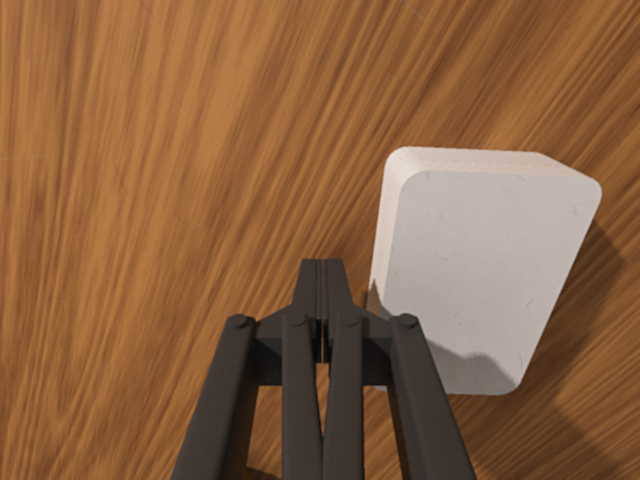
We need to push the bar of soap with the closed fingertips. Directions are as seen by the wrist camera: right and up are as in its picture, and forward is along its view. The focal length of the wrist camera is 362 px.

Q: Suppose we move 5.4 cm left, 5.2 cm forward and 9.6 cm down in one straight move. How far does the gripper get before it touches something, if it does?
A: All the way

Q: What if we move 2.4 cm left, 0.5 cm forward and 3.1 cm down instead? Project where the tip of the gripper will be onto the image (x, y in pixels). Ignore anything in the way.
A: (257, 361)

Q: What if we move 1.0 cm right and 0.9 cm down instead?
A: (349, 305)

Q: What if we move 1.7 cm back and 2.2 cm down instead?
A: (322, 356)

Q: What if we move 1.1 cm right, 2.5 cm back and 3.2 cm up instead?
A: (361, 179)
